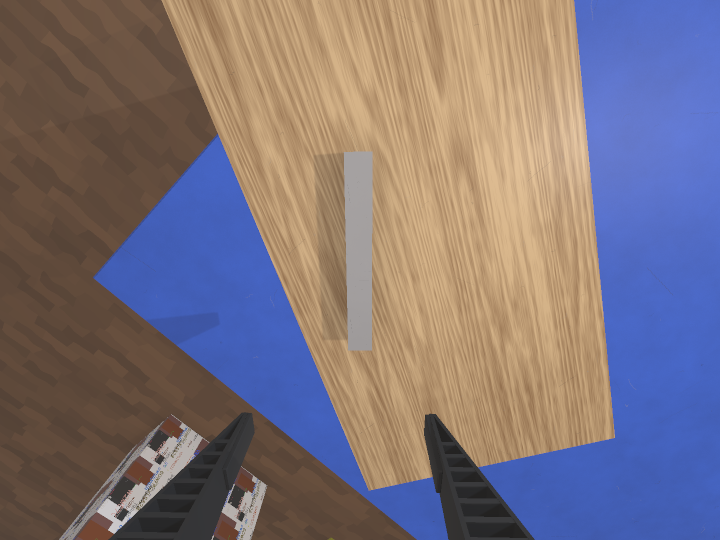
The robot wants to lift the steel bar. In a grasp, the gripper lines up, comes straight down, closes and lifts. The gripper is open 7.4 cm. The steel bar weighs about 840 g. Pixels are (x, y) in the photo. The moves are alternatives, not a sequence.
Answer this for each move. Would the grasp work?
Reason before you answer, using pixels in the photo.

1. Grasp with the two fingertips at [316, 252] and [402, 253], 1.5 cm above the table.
Way in: clear.
The fingers overlap it by 1.5 cm from their tips.
Width at the pads: 2.0 cm
Once gripped, the pads press on it head-on.
Weight: about 840 g
Center of mass: [359, 255], 0.3 cm horizontally from the middle of where it's gripped
The pads can hold that.
Answer: Yes

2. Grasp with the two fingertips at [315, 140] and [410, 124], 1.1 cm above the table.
Way in: clear.
Between the pads: nothing. They close 0.7 cm to the side of it.
Answer: No

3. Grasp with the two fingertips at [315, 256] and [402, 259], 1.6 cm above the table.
Way in: clear.
The fingers overlap it by 1.4 cm from their tips.
Width at the pads: 2.1 cm
Once gripped, the pads press on it head-on.
Weight: about 840 g
Center of mass: [359, 255], 0.2 cm horizontally from the middle of where it's gripped
The pads can hold that.
Answer: Yes

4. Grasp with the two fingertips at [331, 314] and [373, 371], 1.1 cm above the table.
Way in: clear.
The fingers overlap it by 2.0 cm from their tips.
They only catch its edge, so the first finger pushes it aside.
Answer: No

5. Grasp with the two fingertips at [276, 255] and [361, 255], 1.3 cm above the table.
Way in: a finger hits the steel bar at [362, 267].
Answer: No
